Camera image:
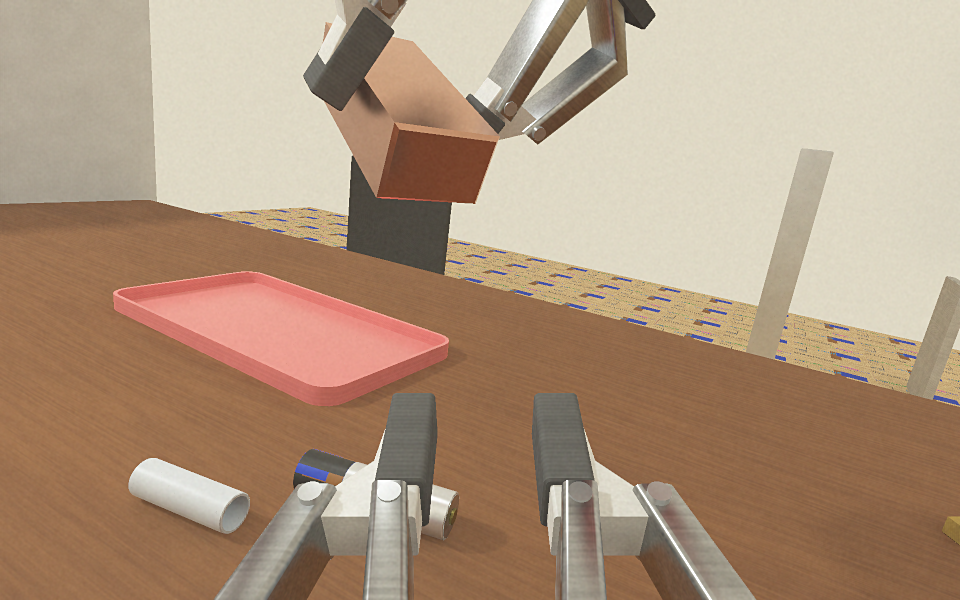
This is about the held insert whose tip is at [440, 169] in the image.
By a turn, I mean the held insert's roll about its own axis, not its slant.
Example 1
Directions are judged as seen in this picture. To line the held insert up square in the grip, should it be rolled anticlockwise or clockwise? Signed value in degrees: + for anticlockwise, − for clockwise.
-25

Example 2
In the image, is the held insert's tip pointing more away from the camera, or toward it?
toward

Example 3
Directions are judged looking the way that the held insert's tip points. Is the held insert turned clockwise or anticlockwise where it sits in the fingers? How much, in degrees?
clockwise, 25°
